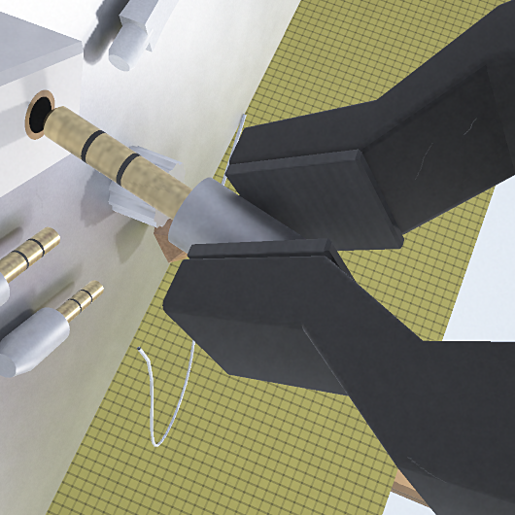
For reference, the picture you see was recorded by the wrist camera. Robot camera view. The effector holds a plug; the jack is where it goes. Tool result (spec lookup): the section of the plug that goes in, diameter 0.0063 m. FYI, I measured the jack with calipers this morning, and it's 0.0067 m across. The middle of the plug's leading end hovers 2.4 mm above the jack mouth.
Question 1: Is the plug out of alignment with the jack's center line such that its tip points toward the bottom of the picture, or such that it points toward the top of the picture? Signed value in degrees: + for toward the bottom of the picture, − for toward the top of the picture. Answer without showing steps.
-12
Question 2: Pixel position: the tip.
x=52, y=119
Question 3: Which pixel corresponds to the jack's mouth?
x=40, y=115
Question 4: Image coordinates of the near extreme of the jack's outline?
x=30, y=111
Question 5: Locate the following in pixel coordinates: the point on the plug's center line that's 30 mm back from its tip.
x=191, y=210
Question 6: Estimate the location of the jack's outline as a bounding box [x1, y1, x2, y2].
[28, 96, 51, 133]
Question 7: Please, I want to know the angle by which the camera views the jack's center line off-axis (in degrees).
61 deg
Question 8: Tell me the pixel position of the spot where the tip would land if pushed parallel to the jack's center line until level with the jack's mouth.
x=40, y=114
